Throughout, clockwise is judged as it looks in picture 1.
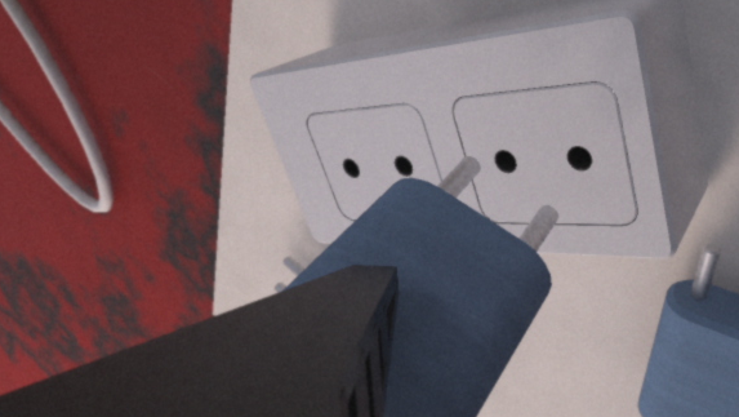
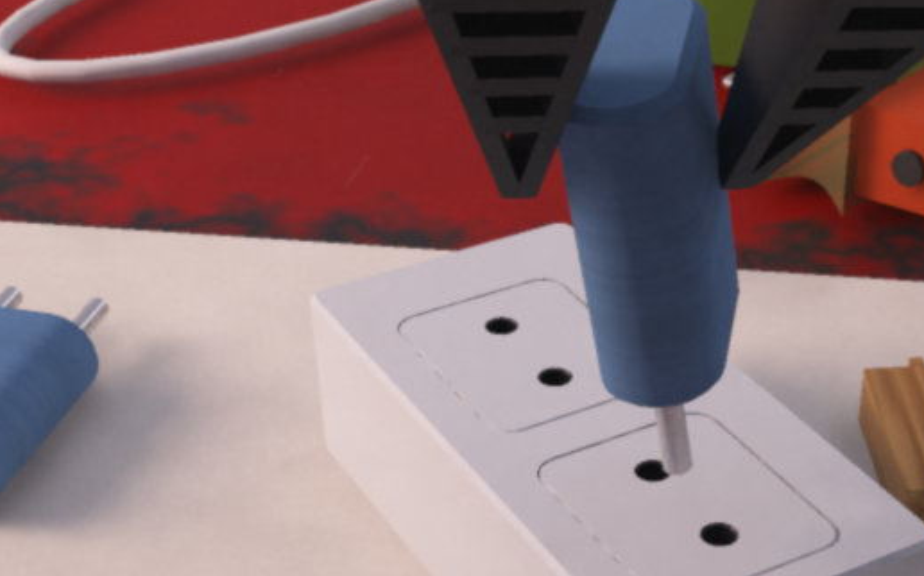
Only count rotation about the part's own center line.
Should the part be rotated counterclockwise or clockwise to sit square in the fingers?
counterclockwise

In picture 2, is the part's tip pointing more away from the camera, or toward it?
away

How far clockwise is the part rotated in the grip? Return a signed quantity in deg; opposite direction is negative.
25.5
